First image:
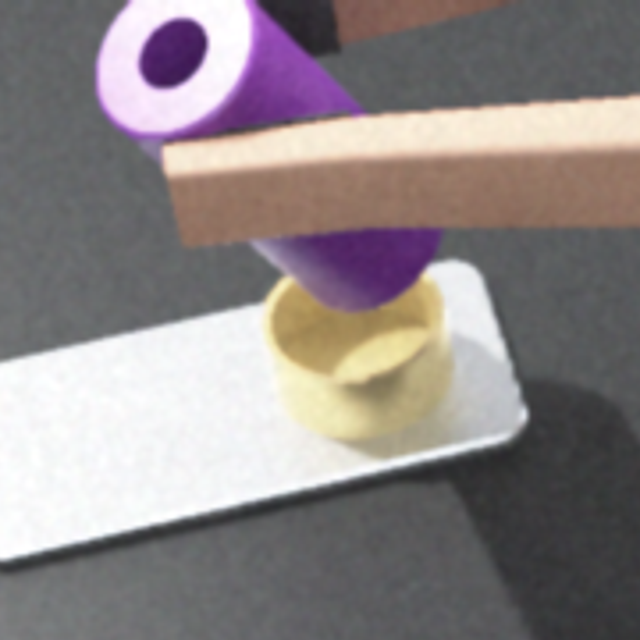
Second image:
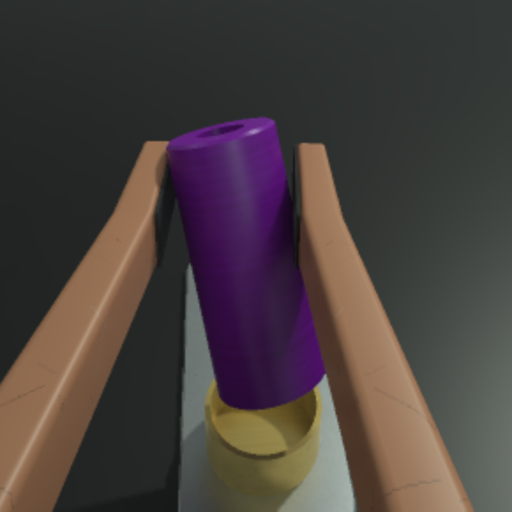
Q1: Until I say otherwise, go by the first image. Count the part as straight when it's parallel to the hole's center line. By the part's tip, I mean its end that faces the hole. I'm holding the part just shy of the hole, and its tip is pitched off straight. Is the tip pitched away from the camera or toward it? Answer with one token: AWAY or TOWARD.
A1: AWAY

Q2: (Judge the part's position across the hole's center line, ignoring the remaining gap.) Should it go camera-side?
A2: Yes.

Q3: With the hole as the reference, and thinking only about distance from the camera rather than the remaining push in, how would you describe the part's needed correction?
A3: Closer to the camera

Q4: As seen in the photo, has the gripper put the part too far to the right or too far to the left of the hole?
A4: It has put it too far to the right.

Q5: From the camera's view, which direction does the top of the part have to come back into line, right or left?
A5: Right
